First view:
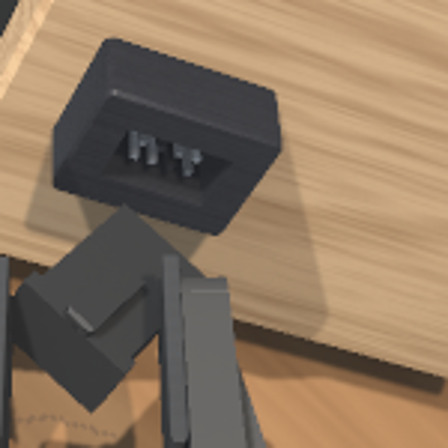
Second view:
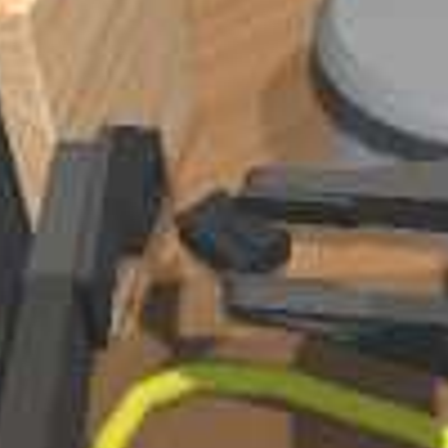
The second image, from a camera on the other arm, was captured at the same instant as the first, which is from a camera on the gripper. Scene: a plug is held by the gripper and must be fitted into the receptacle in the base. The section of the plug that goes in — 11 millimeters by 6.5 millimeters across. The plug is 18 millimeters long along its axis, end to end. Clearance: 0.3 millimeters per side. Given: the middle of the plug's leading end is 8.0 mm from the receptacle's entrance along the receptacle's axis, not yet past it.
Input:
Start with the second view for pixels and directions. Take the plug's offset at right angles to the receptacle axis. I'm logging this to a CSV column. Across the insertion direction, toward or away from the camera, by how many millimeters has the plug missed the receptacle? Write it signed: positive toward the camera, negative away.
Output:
-4

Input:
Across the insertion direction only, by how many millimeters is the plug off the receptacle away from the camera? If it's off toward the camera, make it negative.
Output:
+4 mm

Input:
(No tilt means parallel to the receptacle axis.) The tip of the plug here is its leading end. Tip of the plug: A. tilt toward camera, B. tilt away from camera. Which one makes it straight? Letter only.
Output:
A

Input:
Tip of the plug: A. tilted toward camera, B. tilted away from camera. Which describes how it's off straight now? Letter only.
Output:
B

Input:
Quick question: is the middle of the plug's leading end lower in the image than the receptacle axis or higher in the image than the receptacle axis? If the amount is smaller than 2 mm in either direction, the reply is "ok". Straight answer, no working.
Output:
Lower

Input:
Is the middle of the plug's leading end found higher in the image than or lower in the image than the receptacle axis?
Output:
Lower

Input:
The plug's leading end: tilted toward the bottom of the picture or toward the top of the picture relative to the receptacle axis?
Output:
Up

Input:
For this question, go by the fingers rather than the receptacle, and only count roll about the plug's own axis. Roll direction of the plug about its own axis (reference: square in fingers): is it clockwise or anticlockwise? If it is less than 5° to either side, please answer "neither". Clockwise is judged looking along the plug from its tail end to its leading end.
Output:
Clockwise
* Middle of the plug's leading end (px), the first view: (152, 258)
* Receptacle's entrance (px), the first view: (166, 168)
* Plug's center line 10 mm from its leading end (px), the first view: (101, 307)
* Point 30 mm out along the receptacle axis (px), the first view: (178, 410)
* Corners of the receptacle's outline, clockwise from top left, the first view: (128, 129), (233, 162), (202, 206), (99, 175)
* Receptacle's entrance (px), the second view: (151, 193)
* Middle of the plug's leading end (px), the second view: (198, 214)
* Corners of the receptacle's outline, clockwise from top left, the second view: (157, 156), (162, 185), (145, 229), (140, 201)
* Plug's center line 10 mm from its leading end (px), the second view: (235, 241)
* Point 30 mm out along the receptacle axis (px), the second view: (315, 208)
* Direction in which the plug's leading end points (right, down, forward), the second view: [-0.72, -0.42, 0.55]
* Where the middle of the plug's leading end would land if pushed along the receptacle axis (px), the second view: (155, 210)
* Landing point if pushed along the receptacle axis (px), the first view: (150, 200)
